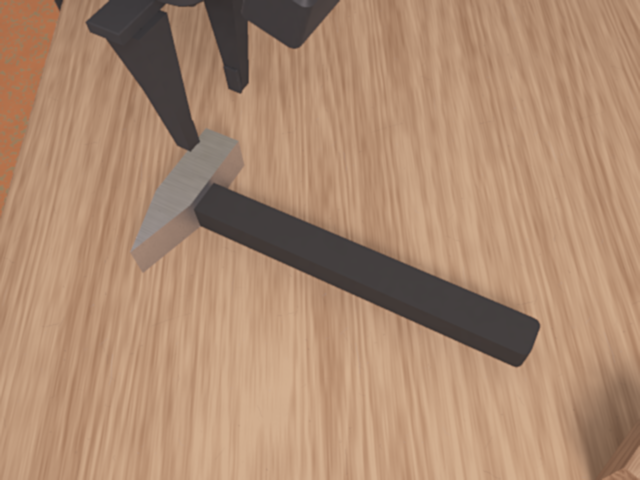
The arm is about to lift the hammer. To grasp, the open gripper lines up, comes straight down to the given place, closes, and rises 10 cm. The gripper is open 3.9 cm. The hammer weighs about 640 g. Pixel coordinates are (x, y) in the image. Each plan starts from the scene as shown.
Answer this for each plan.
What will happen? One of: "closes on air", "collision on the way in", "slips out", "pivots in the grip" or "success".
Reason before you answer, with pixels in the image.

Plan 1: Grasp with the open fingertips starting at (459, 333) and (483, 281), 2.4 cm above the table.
Way in: clear.
Between the pads: nothing. They close 0.2 cm short of it.
Answer: closes on air

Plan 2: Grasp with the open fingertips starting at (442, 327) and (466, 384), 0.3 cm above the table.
Way in: a finger hits the hammer at (451, 313).
Answer: collision on the way in
